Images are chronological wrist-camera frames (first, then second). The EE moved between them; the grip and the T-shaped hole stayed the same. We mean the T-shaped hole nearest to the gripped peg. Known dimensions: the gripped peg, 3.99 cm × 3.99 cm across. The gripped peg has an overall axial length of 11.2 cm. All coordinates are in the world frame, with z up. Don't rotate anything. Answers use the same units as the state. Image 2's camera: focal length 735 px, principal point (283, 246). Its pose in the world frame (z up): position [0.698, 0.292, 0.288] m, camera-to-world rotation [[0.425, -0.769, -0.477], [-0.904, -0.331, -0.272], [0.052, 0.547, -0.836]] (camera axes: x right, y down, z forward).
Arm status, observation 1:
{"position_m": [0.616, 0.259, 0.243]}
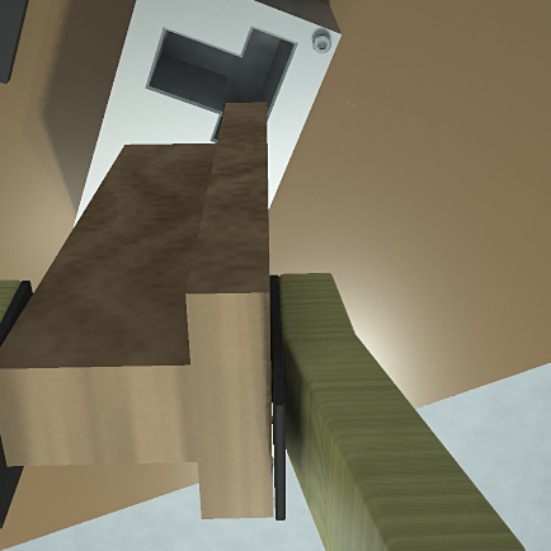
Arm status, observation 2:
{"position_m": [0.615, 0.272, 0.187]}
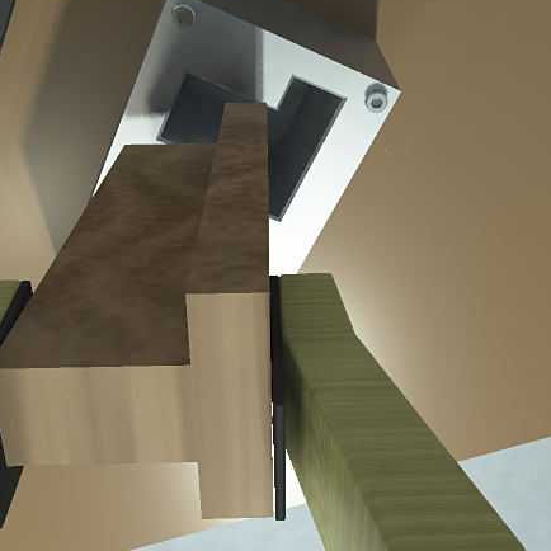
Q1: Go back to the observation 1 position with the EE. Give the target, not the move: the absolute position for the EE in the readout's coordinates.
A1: [0.616, 0.259, 0.243]
